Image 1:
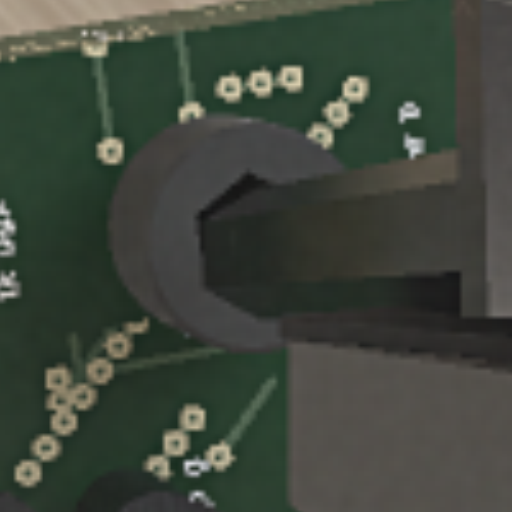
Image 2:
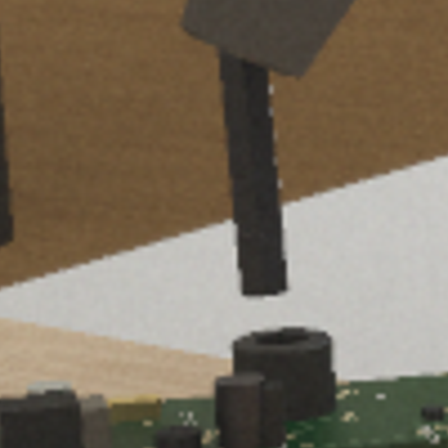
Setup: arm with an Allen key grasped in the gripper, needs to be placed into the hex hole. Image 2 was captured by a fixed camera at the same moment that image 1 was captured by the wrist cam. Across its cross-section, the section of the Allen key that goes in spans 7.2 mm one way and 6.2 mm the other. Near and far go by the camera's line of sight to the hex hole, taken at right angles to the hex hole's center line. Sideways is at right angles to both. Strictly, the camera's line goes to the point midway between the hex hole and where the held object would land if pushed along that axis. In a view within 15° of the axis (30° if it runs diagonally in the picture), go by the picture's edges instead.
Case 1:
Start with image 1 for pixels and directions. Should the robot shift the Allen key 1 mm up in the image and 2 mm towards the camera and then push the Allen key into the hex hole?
Not yet. That move goes the wrong way. Tilt the Allen key's tail end 6 degrees down in the image and 4 degrees away from the camera, pivoting on its tip. Twist it 9 degrees counterclockwise, as seen from its tail end. Move the Allen key 1 mm up in the image and 2 mm away from the camera. Then guide it straight in.
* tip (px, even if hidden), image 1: (255, 254)
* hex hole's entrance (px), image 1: (257, 239)
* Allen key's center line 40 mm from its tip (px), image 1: (467, 231)
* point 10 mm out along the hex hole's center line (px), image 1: (303, 255)
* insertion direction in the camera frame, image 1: [-0.32, -0.02, 0.95]
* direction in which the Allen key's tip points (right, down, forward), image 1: [-0.29, 0.10, 0.95]
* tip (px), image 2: (265, 294)
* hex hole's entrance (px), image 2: (281, 338)
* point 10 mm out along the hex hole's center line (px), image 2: (276, 264)
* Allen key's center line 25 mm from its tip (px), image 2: (247, 105)
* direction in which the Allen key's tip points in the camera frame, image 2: [0.10, 0.99, 0.08]
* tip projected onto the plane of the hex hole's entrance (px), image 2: (268, 340)
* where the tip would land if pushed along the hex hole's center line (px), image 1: (228, 243)
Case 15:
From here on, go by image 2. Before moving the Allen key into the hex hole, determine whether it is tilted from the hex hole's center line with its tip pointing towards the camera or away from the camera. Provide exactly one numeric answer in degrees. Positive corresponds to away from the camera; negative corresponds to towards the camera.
-7
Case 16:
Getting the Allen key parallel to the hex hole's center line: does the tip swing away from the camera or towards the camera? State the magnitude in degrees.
away, 7 degrees
